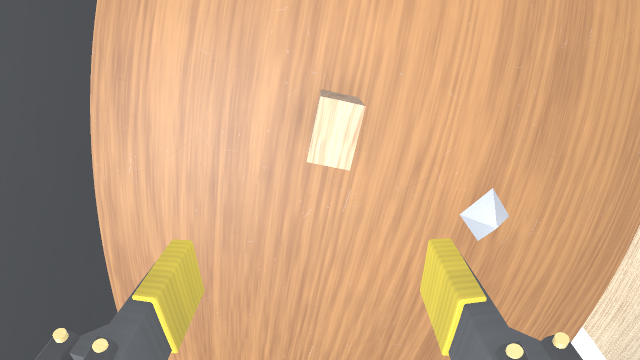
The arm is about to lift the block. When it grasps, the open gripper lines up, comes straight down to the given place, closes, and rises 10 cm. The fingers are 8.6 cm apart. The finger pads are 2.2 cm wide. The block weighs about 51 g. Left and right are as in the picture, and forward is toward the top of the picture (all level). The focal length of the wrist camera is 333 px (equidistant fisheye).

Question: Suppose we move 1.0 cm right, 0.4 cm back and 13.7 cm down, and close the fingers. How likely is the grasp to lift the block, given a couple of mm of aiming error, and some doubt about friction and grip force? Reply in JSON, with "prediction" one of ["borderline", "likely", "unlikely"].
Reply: {"prediction": "borderline"}
